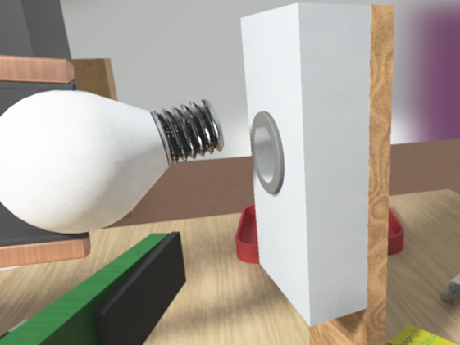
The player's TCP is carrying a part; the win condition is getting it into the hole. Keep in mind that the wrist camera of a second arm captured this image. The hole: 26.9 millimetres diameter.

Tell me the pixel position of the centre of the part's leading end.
[214, 124]
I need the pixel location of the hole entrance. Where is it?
[264, 153]
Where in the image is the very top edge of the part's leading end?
[206, 100]
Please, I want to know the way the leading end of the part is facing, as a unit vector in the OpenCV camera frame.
[0.86, -0.33, 0.39]
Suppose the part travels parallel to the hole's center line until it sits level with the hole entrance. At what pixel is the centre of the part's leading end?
[250, 121]
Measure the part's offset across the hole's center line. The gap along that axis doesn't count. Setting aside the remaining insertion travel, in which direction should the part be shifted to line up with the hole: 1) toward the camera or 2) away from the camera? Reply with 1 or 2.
1
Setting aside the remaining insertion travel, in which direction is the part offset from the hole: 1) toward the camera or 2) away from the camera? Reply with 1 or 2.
2
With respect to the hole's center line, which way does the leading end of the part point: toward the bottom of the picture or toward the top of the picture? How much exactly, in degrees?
Up, 10 deg
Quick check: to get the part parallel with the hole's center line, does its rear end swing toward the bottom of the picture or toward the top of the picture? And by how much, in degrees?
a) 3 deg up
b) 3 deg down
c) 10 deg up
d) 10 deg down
c
